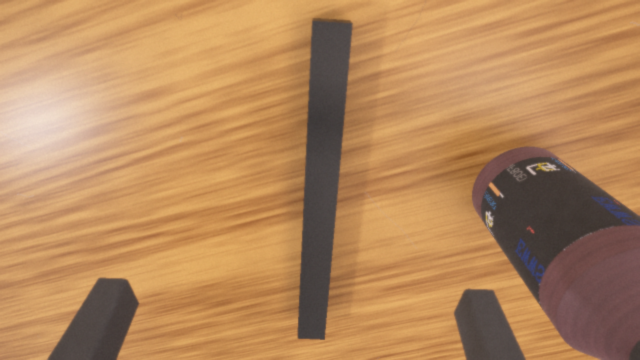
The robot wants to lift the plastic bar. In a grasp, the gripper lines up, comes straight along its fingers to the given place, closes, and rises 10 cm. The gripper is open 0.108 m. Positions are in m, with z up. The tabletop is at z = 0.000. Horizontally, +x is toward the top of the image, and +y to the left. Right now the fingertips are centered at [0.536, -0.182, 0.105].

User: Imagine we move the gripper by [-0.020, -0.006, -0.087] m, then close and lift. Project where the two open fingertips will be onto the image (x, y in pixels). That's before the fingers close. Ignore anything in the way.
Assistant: [220, 211] and [416, 217]

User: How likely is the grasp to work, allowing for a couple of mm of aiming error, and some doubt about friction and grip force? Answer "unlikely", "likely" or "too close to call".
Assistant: too close to call

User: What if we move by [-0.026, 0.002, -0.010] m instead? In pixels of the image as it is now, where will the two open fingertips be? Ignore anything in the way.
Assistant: [154, 327] and [436, 335]

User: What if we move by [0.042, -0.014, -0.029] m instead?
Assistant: [184, 142] and [490, 153]

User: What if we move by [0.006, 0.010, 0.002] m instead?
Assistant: [97, 281] and [432, 291]

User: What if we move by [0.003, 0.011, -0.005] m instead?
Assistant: [105, 276] and [422, 285]

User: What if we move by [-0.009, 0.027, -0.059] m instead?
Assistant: [133, 220] and [360, 227]

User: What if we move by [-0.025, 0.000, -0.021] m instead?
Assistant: [168, 305] and [433, 313]

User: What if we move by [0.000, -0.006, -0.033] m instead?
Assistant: [183, 237] and [448, 245]

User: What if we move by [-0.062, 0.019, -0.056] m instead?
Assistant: [168, 308] and [373, 314]
